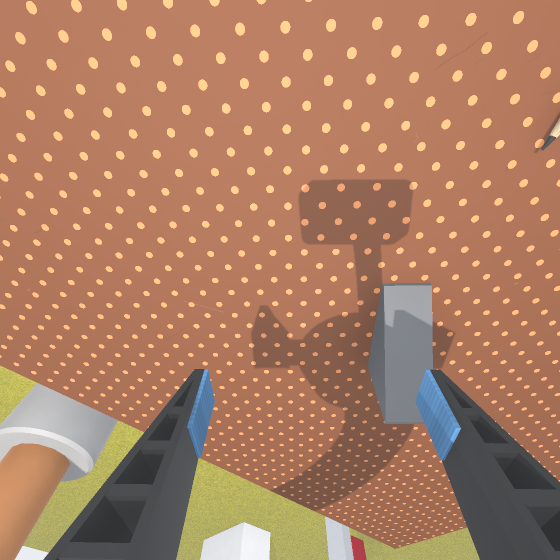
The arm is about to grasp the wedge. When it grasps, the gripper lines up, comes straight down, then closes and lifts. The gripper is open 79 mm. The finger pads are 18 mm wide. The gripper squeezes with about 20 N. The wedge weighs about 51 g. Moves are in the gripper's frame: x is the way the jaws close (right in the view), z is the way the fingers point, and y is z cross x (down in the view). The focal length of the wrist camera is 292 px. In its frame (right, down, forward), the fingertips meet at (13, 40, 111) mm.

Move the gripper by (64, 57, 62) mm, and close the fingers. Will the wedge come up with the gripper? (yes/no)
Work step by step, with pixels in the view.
Open fingertips: (339, 364) and (461, 365)
Their height above the table: 21 mm
Way in: clear.
The fingers overlap it by 17 mm from their tips.
Width at the pads: 29 mm
Once gripped, the pads press on it head-on.
Weight: about 51 g
Center of mass: (400, 356), 2 mm horizontally from the middle of where it's gripped
The pads can hold that.
Answer: yes
